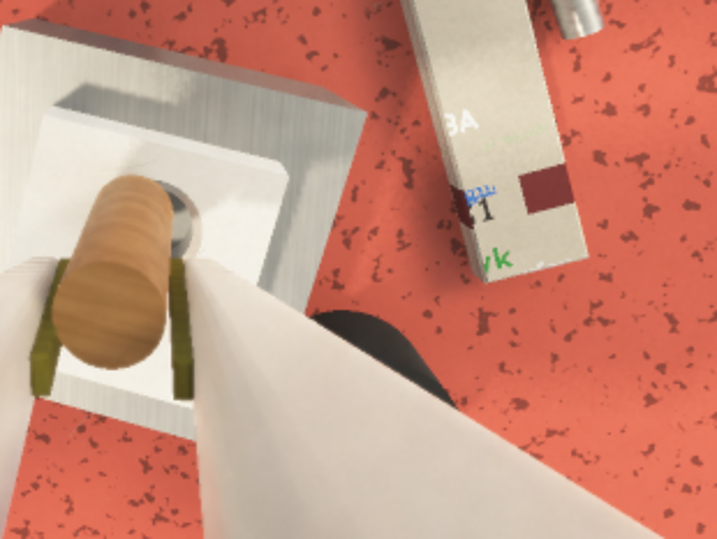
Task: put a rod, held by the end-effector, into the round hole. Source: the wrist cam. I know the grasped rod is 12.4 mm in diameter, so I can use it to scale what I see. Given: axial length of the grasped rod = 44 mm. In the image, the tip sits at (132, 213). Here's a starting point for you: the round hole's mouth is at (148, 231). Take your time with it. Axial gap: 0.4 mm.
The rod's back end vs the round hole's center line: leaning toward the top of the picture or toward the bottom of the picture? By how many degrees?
1 degree down
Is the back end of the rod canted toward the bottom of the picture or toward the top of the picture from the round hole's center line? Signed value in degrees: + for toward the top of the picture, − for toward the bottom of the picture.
-1
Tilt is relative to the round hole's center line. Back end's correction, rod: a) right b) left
a
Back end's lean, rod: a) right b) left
b
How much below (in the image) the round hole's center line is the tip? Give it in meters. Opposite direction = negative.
-0.003
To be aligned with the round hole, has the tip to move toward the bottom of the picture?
yes
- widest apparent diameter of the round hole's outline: 89 px
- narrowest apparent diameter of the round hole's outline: 85 px
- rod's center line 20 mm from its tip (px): (123, 251)
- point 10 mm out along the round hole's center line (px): (148, 249)
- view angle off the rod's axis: 15 degrees
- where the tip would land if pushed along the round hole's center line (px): (132, 213)
